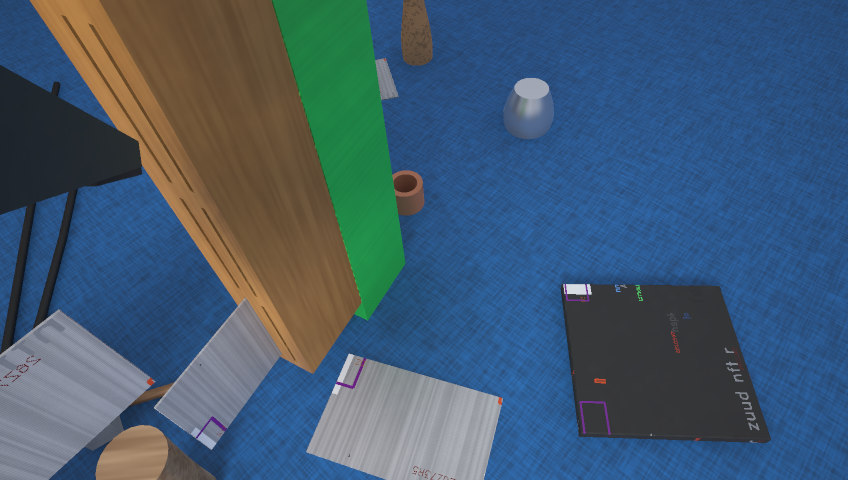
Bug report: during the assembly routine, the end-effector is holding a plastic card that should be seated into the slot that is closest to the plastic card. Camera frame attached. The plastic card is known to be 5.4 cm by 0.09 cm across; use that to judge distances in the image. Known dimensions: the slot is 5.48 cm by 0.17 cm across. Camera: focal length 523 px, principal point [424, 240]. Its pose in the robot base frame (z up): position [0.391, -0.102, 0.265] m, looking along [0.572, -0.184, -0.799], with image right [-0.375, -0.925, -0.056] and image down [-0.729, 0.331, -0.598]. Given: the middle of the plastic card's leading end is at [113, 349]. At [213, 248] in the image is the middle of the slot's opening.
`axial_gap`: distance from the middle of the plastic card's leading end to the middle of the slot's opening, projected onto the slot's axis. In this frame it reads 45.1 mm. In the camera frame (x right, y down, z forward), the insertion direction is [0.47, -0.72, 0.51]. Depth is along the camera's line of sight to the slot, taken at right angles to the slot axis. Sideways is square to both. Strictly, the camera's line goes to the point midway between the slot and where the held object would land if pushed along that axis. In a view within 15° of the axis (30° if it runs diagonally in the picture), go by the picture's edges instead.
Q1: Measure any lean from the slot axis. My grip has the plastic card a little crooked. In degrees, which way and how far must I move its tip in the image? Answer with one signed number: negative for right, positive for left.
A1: 7°
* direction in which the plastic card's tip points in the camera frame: [0.63, -0.66, 0.42]
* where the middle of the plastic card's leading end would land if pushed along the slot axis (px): [210, 246]
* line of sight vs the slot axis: 74°
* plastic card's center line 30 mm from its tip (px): [24, 425]
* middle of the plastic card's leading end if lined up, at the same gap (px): [117, 352]
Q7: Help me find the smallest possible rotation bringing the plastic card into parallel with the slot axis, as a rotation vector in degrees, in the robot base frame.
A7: [1, 1, 11]
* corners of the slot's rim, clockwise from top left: [180, 199], [184, 200], [240, 288], [237, 286]
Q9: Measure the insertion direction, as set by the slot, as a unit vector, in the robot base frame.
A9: [0.64, -0.77, 0.00]
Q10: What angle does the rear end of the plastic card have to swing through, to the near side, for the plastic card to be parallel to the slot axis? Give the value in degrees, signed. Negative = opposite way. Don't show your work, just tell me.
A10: 8
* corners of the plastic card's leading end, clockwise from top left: [62, 311], [152, 378], [154, 379], [63, 313]
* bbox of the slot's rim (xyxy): [180, 199, 240, 288]
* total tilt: 11°
